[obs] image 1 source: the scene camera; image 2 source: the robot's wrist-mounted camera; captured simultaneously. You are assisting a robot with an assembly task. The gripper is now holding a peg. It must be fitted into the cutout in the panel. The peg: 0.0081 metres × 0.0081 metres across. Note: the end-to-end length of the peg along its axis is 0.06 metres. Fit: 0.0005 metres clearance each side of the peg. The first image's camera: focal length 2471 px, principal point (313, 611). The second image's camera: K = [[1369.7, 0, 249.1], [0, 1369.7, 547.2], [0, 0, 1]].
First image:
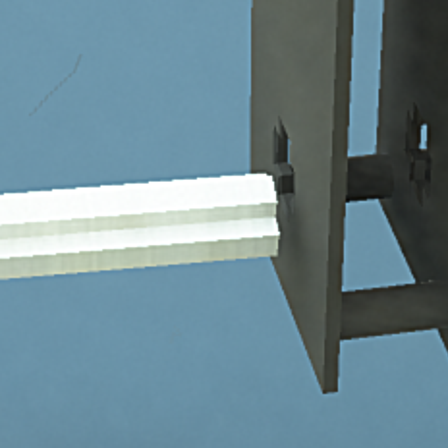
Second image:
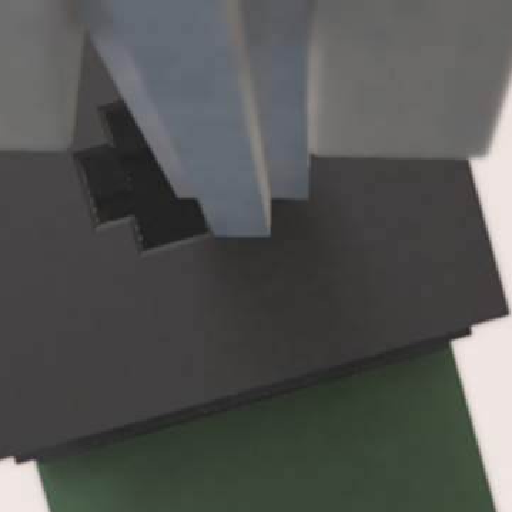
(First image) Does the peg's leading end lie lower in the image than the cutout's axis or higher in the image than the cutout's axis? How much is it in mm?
lower, 4 mm
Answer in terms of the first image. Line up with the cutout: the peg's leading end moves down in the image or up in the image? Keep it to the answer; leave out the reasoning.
up
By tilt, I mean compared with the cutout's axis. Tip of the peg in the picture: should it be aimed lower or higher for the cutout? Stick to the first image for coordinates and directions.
higher
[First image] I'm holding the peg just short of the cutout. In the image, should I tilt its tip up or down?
Up
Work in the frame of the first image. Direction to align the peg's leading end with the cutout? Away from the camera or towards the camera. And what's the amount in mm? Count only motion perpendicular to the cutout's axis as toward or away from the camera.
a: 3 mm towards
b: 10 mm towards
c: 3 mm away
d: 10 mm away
c
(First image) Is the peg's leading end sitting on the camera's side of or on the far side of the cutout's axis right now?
camera's side
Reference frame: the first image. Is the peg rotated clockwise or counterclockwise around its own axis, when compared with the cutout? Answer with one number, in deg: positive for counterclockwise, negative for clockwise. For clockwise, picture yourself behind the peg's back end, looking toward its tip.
-17
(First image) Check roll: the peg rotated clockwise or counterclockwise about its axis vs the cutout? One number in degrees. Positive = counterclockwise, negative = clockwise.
-17
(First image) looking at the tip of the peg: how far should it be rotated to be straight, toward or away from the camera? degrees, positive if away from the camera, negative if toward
+2°
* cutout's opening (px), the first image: (283, 169)
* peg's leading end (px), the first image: (271, 214)
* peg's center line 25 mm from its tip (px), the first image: (30, 234)
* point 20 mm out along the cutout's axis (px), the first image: (94, 189)
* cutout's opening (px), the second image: (156, 171)
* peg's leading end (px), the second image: (243, 170)
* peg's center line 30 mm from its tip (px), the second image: (208, 25)
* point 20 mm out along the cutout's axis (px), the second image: (130, 86)
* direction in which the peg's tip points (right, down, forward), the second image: [0.04, -0.08, 1.00]
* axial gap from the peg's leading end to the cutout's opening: 2 mm
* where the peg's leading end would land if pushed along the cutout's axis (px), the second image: (243, 178)
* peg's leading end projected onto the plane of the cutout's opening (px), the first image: (294, 212)
